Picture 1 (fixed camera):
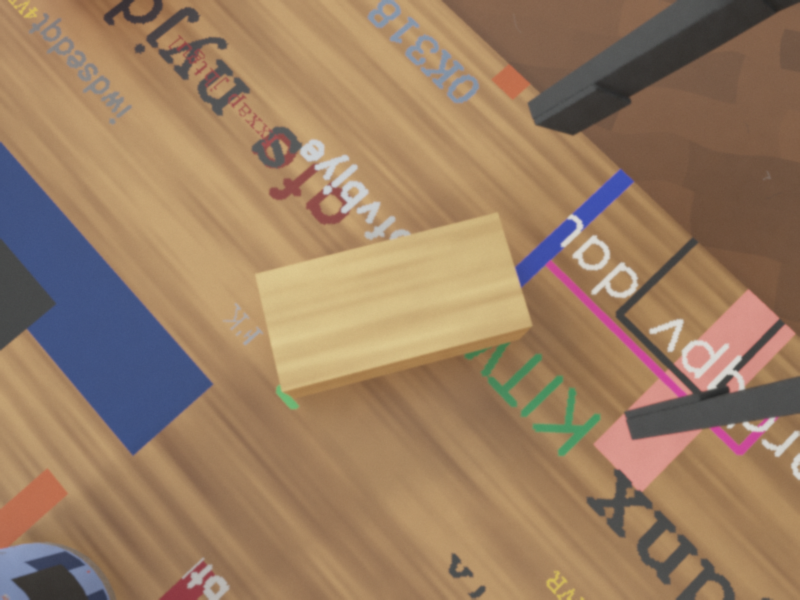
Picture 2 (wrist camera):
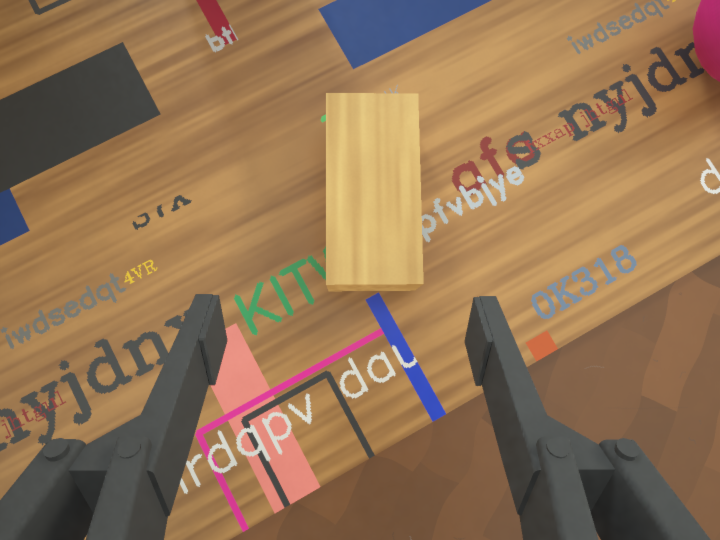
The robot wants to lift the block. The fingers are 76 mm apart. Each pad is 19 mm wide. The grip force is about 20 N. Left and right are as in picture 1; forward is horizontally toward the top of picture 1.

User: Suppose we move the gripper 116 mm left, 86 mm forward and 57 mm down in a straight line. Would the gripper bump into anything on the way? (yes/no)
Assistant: yes
